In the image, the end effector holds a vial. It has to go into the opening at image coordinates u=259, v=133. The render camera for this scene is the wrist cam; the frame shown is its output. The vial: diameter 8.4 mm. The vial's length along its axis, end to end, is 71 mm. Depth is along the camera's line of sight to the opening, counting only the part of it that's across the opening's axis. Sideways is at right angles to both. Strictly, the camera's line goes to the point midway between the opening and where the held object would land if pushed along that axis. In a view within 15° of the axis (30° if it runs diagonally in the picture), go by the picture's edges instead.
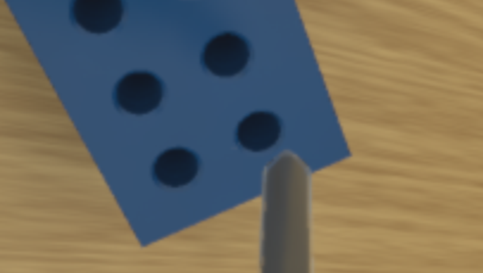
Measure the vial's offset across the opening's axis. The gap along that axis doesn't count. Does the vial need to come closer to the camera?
No.
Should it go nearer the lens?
No
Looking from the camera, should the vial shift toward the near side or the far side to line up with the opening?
Far side
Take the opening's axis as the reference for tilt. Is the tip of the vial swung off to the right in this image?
Yes.
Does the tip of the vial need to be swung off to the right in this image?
No.
